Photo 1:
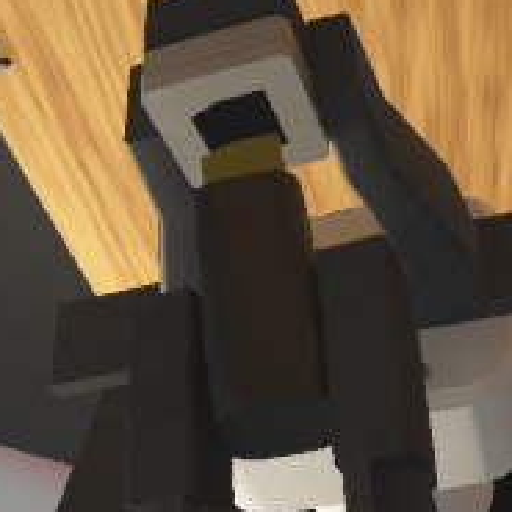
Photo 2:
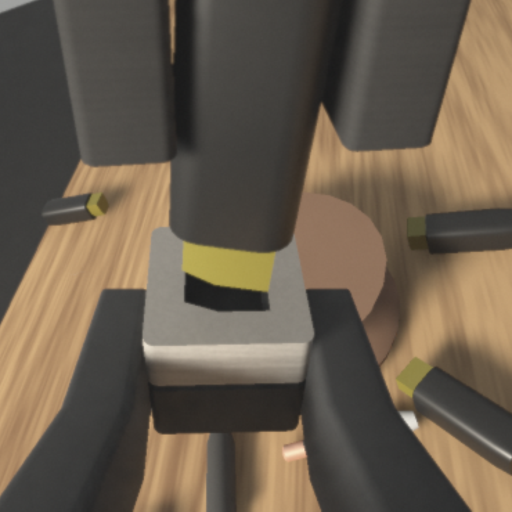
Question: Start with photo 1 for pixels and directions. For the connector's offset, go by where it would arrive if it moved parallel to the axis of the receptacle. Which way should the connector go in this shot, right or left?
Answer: It should go left.
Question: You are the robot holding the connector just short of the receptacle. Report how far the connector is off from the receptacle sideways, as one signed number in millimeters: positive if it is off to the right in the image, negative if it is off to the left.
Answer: +0.8 mm
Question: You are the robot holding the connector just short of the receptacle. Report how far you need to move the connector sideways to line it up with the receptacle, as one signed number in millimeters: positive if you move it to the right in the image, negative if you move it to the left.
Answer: -0.8 mm
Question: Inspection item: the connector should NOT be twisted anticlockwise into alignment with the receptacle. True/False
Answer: False
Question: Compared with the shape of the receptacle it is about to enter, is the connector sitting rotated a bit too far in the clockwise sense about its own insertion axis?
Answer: Yes
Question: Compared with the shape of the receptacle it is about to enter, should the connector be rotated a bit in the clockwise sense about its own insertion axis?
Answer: No
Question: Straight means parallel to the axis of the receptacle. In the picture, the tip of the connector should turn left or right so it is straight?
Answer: right
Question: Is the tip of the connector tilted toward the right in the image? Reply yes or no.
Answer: no
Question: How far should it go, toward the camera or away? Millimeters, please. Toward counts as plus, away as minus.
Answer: +1.9 mm
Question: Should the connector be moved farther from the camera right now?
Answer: No
